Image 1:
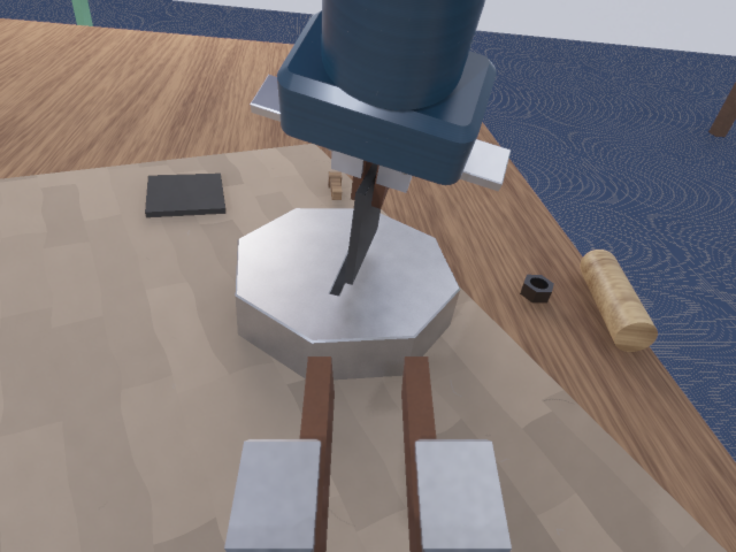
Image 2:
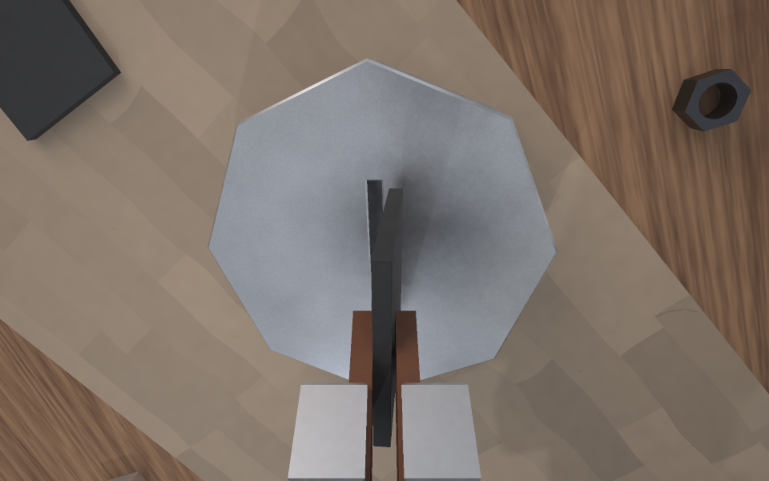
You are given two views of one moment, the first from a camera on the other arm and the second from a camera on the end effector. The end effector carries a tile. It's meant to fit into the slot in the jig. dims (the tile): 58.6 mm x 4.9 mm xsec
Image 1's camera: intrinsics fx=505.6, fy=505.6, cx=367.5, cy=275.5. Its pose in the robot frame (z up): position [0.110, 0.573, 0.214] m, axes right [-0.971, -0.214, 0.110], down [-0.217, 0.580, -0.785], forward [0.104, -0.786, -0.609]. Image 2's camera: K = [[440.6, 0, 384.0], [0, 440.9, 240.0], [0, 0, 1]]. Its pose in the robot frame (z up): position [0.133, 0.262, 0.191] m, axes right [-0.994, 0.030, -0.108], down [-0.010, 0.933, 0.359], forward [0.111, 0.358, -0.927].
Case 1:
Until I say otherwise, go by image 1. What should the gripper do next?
Swing the tile's rear end 2° to the far side, pivoting on its leading end. Roll it 2° counterclockwise, as seen from its rear end. Move the tile 8.1 mm left and 1.0 mm to the far side. Then push it straight in.
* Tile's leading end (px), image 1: (362, 254)
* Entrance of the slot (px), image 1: (347, 264)
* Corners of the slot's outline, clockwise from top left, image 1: (354, 238), (362, 240), (339, 295), (329, 293)
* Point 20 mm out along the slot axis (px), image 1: (350, 237)
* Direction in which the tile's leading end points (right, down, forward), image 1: [-0.13, 0.76, 0.64]
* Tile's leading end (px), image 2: (395, 263)
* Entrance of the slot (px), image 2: (377, 254)
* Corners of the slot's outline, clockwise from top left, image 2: (366, 181), (381, 181), (386, 318), (372, 318)
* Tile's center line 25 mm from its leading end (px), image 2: (390, 297)
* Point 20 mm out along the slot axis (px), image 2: (370, 275)
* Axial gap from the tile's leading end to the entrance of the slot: 9.8 mm
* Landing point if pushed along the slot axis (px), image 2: (397, 253)
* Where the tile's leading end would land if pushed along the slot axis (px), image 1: (360, 267)
